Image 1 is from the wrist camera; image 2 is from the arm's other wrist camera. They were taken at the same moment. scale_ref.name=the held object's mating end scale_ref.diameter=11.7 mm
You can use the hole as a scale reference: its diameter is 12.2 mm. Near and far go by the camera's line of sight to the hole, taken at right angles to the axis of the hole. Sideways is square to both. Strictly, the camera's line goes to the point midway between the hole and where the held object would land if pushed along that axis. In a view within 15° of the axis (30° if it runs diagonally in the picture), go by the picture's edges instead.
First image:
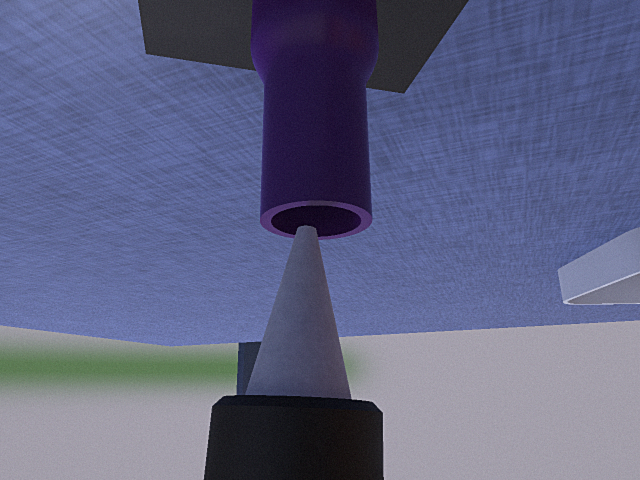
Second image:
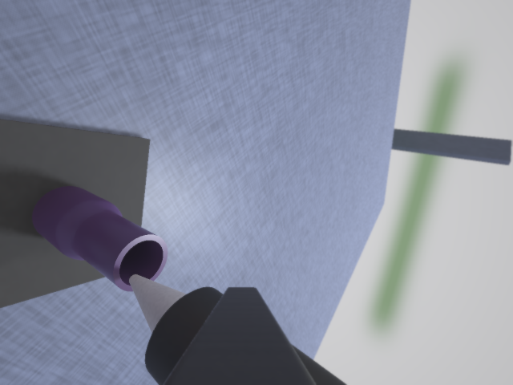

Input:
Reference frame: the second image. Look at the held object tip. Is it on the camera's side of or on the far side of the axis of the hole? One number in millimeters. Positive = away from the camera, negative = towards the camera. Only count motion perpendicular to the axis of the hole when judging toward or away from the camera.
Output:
-1
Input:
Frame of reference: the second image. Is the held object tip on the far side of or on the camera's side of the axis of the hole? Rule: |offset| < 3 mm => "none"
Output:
none
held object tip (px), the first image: (306, 229)
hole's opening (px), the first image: (316, 222)
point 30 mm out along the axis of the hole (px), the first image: (318, 468)
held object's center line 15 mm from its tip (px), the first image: (300, 351)
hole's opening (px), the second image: (142, 262)
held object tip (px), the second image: (133, 278)
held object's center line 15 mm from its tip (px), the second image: (170, 313)
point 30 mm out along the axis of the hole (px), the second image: (231, 320)
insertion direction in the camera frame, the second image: [-0.81, -0.23, 0.54]
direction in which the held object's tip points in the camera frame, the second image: [-0.77, -0.29, 0.57]
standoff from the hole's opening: 2 mm
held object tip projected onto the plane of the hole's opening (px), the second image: (128, 274)
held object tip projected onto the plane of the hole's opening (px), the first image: (306, 211)
